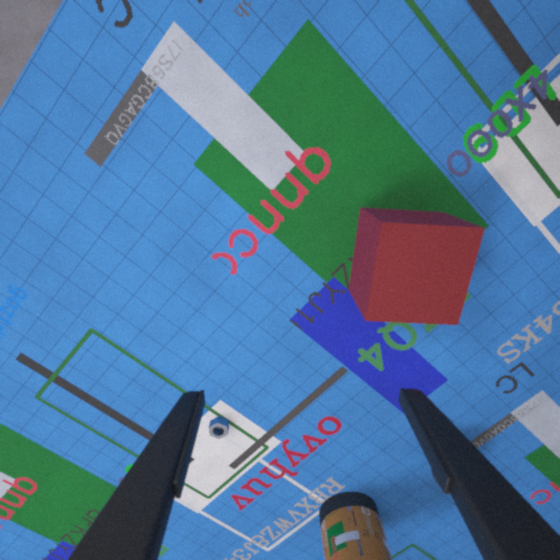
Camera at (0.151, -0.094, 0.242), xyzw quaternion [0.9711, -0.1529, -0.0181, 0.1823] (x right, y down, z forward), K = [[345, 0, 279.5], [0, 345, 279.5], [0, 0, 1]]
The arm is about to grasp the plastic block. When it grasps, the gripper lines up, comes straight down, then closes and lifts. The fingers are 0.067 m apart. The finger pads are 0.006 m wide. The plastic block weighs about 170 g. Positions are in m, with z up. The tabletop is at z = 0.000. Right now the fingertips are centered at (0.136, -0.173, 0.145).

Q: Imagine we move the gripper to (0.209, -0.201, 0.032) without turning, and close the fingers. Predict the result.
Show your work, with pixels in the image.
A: Open fingertips: (355, 284) and (456, 284)
Their height above the table: 0.032 m
Way in: clear.
The fingers overlap it by 0.019 m from their tips.
Width at the pads: 0.059 m
Once gripped, the pads press on it head-on.
Weight: about 170 g
Center of mass: (406, 263), 0.013 m horizontally from the middle of where it's gripped
The pads can hold that.
Answer: It's held firmly, and lifts cleanly.

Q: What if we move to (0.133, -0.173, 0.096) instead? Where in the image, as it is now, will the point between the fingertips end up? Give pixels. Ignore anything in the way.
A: (288, 327)

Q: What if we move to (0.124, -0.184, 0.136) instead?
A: (278, 410)

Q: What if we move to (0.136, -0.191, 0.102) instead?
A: (305, 363)

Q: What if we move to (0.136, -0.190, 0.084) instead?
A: (301, 342)

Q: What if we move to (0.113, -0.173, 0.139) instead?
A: (240, 401)

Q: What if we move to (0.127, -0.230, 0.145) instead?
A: (320, 509)

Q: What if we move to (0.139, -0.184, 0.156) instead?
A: (321, 443)
